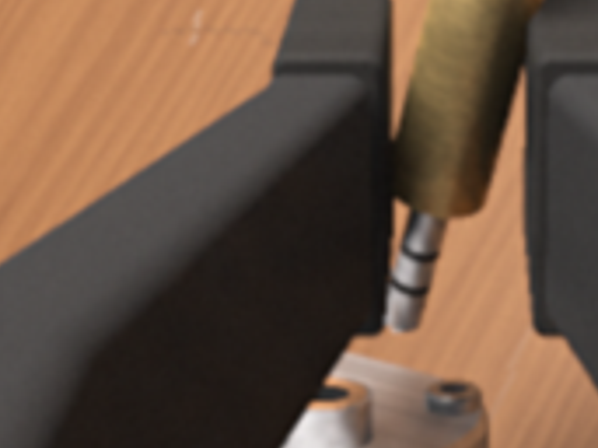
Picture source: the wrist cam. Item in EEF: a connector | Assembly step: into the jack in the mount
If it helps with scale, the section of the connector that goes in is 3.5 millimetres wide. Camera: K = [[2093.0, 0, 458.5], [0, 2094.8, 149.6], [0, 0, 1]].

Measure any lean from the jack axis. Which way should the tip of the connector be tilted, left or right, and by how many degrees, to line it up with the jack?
Right, 12 degrees
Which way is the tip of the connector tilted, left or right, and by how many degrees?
Left, 12 degrees
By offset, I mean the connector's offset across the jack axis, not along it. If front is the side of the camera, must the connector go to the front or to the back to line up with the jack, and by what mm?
To the front, 5 mm.
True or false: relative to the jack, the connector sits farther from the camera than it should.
True
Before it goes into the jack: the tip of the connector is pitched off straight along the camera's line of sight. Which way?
Away from the lens
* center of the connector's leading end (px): [400, 324]
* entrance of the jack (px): [326, 394]
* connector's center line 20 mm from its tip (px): [451, 127]
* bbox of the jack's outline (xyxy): [301, 385, 350, 403]
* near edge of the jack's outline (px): [325, 403]
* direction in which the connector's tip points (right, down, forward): [-0.22, 0.84, 0.49]
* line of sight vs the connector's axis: 55°
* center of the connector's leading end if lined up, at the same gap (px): [325, 348]
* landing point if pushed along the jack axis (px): [400, 368]
